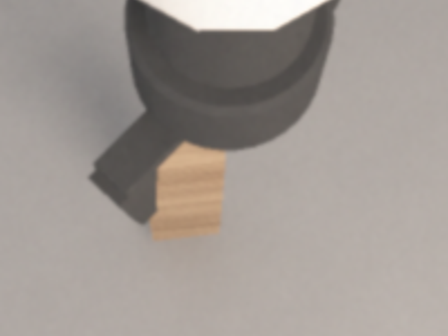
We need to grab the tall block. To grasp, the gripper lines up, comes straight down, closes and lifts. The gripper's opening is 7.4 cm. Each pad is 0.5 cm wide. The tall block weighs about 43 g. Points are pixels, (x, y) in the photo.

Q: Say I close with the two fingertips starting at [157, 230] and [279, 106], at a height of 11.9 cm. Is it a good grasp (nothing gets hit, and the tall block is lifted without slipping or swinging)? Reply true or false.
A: false
